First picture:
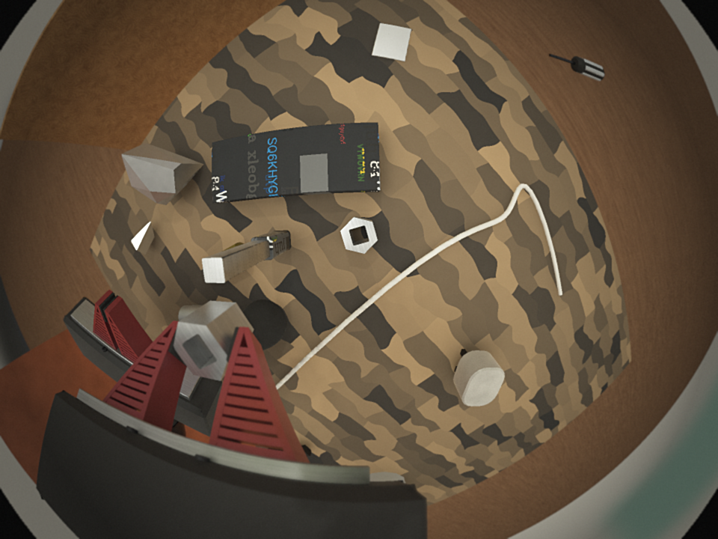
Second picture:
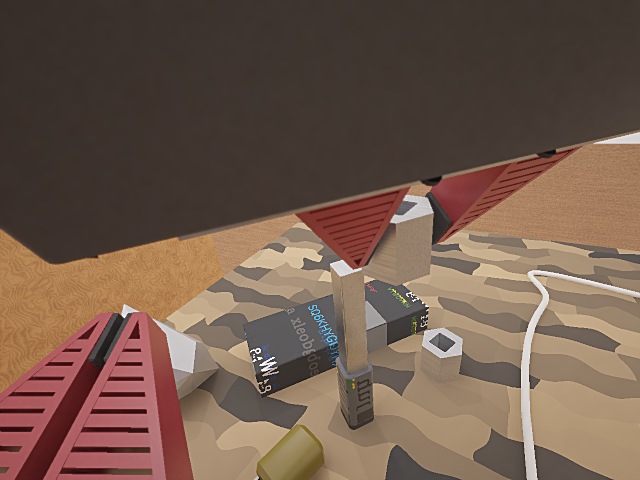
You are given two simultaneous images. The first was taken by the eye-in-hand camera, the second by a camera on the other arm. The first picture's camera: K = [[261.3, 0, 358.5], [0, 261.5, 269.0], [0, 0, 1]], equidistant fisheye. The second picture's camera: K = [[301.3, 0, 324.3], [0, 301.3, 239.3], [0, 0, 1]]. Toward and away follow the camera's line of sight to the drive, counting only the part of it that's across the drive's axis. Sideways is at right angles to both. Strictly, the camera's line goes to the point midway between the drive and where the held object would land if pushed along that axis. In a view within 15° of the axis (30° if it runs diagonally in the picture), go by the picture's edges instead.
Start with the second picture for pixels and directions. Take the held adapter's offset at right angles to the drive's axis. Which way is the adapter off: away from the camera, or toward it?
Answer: toward

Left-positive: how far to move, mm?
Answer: 21 mm

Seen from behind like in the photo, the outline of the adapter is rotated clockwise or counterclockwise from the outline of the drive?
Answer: counterclockwise

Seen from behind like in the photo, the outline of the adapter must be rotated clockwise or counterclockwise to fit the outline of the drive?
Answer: clockwise

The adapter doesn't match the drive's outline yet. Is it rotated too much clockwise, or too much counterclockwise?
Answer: It's rotated too much counterclockwise.
